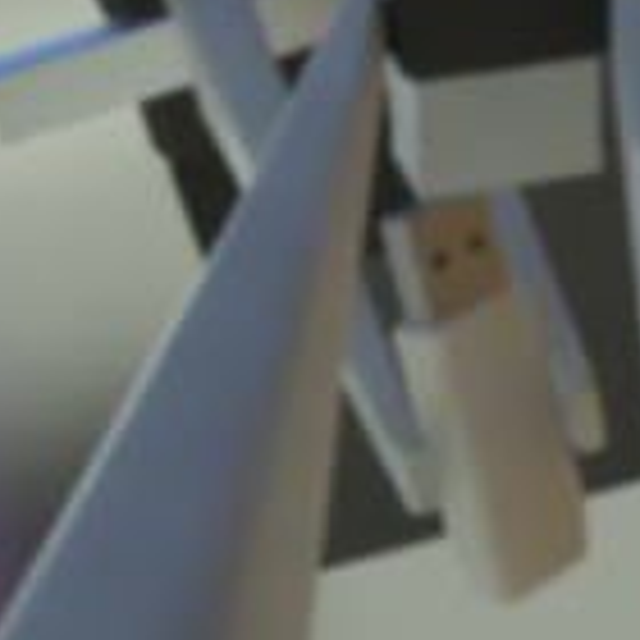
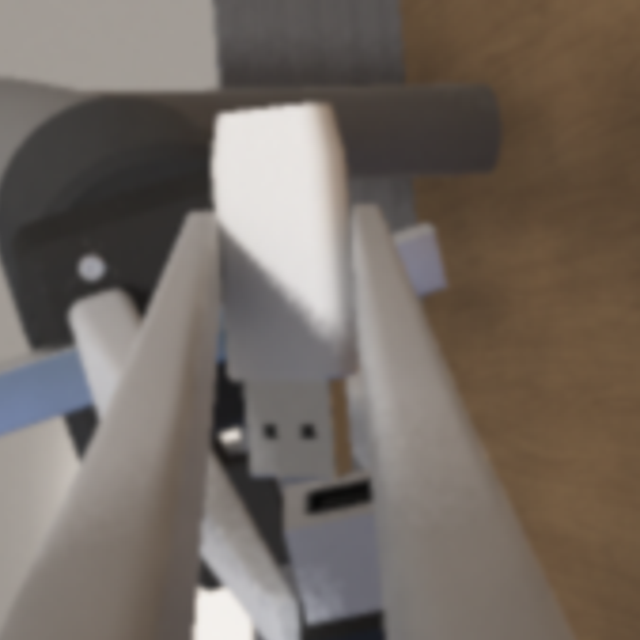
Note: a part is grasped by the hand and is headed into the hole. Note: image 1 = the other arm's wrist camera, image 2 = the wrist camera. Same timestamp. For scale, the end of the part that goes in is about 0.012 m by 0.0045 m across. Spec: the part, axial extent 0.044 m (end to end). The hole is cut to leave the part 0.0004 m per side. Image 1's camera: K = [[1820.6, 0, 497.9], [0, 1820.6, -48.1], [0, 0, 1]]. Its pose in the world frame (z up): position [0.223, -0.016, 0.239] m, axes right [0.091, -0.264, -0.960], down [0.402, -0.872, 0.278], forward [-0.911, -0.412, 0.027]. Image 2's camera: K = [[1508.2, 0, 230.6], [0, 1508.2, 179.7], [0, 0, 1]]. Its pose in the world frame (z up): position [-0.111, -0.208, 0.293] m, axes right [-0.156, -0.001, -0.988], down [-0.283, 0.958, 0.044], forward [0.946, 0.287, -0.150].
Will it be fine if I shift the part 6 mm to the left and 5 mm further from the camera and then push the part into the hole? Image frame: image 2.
No. That move goes the wrong way. Swing the part's tail end 10 degrees to the left and 15 degrees nearer to the camera, pivoting on its tip. Twist it 27 degrees anticlockwise, as seen from its tail end. Move the part 6 mm to the right and 5 mm further from the camera. Then guide it straight in.
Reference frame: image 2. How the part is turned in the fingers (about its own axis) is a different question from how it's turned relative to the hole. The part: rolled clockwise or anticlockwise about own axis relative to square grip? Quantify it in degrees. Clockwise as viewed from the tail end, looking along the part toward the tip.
Clockwise, 29 degrees
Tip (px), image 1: [432, 202]
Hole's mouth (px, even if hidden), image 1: [495, 161]
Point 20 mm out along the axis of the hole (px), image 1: [502, 324]
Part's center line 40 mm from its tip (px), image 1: [523, 537]
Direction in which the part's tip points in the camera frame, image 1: [-0.25, -0.96, -0.11]
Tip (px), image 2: [301, 475]
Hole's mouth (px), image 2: [360, 492]
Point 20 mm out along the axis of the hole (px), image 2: [323, 346]
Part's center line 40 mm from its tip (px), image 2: [276, 145]
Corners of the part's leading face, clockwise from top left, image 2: [250, 477], [269, 470], [354, 473], [336, 480]
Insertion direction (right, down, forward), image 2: [0.25, 0.94, 0.23]
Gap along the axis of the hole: 7 mm
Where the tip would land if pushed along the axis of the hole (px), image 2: [314, 523]
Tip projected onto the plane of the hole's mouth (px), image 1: [429, 148]
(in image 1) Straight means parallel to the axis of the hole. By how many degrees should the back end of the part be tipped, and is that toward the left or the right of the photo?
12°, toward the left.
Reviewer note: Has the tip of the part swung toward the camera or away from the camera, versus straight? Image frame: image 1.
The tip has swung 13° away from the camera.
